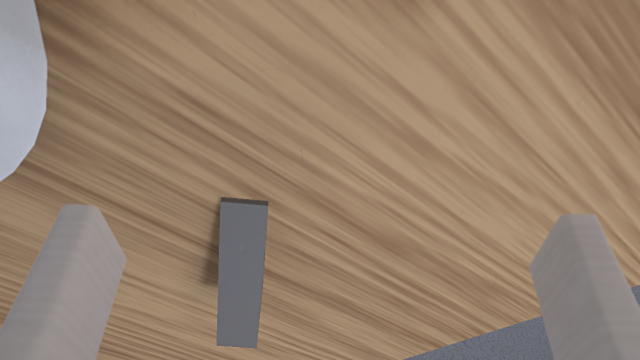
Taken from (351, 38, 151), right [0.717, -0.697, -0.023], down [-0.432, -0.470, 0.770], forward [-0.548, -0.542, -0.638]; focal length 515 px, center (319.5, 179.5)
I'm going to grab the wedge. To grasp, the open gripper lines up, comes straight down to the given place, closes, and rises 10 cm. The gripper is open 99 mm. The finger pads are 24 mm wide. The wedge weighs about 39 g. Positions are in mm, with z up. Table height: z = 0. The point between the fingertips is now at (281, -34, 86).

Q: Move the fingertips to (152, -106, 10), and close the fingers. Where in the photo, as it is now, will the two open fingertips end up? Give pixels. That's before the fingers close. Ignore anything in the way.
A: (154, 261) and (338, 265)

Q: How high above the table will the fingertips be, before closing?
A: 10 mm

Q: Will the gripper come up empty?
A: No.
